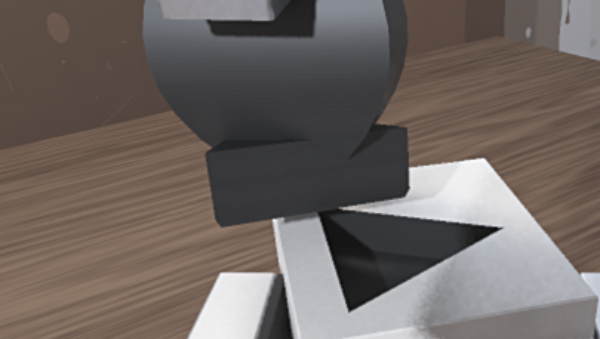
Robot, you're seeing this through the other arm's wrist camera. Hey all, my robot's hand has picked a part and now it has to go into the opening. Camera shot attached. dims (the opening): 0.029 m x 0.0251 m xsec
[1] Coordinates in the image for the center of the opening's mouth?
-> (390,244)
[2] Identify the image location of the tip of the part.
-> (302,197)
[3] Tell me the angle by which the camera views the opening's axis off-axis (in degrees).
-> 60
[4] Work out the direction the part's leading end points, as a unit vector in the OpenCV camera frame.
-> [0.03, 0.91, 0.41]
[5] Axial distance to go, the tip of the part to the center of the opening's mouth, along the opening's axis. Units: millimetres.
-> 5.2 mm
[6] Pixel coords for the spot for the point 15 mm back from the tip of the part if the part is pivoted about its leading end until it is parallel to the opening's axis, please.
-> (289,92)
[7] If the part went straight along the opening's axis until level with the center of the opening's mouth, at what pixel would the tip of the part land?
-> (306,230)
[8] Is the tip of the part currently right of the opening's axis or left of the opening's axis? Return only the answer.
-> Left
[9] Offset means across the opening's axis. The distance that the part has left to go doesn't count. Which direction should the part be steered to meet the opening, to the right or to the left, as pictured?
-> It should be steered to the right.
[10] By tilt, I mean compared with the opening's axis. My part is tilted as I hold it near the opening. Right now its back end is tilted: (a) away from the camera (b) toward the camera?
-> a
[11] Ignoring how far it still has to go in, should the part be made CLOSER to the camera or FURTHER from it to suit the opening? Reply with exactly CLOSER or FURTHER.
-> CLOSER
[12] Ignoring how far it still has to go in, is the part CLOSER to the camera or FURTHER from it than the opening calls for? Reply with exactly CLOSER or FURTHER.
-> FURTHER
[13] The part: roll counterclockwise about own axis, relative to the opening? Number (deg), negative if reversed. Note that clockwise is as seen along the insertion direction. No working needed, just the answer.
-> -20
